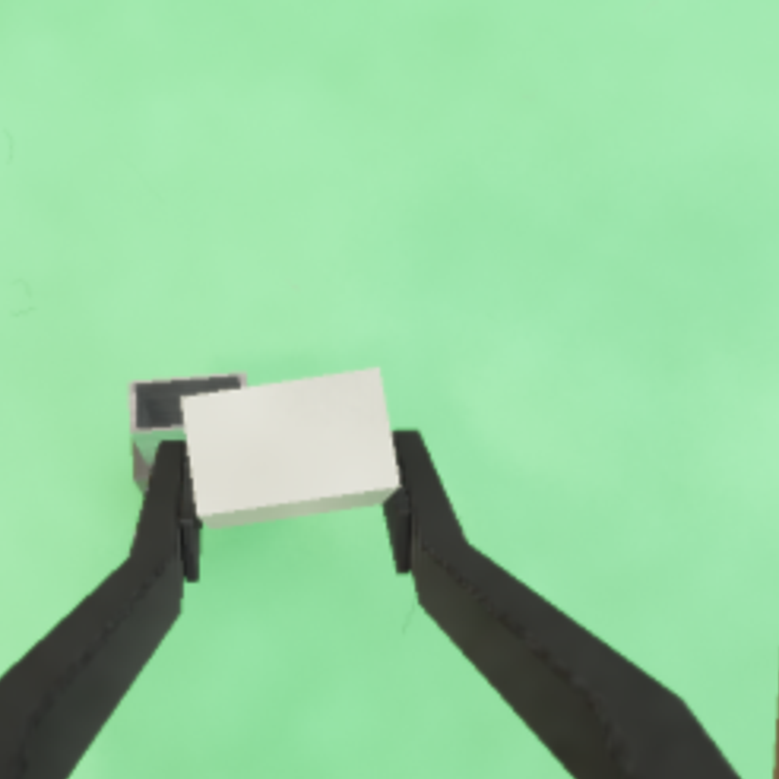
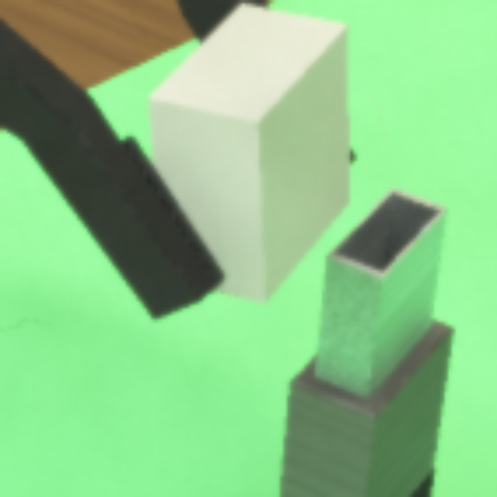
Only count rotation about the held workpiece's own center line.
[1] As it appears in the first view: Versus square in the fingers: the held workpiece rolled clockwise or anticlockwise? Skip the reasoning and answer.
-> Anticlockwise
